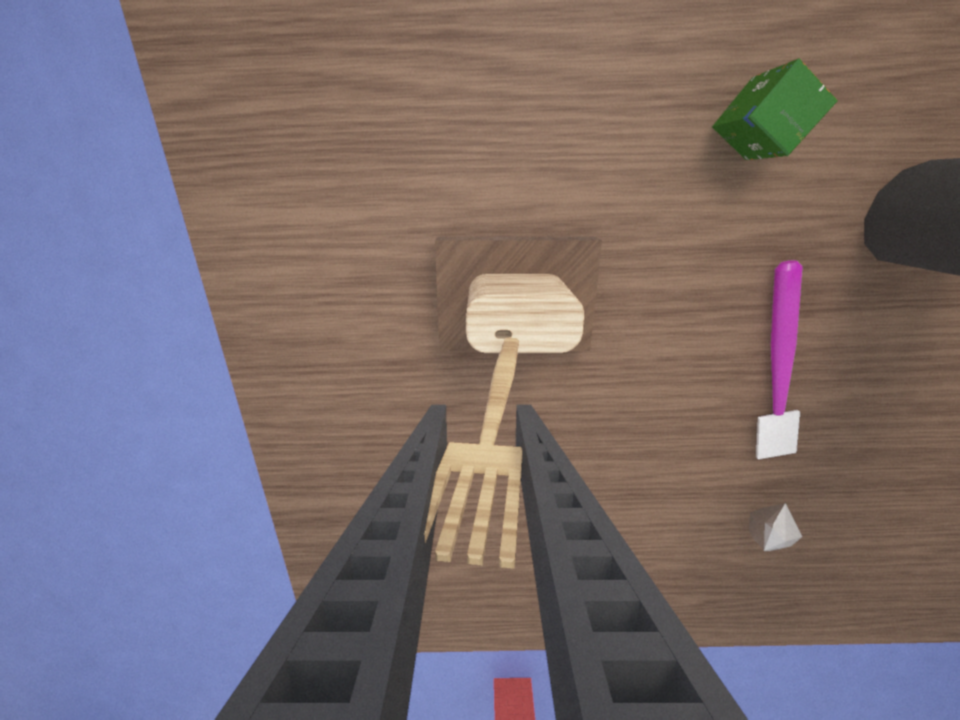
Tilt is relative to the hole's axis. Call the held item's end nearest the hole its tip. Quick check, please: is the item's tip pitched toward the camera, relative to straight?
No
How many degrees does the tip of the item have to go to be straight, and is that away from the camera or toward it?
8°, toward the camera
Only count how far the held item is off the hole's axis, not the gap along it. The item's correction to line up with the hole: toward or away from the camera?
Toward
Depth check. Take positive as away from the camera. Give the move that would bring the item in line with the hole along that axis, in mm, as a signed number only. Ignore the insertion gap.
-2
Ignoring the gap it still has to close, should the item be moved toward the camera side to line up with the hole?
Yes
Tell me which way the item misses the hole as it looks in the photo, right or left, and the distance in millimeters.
Right, 4 millimeters
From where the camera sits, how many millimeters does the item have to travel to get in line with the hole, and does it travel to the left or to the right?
4 mm, to the left
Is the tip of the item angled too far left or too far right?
Too far right
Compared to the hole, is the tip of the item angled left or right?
Right.
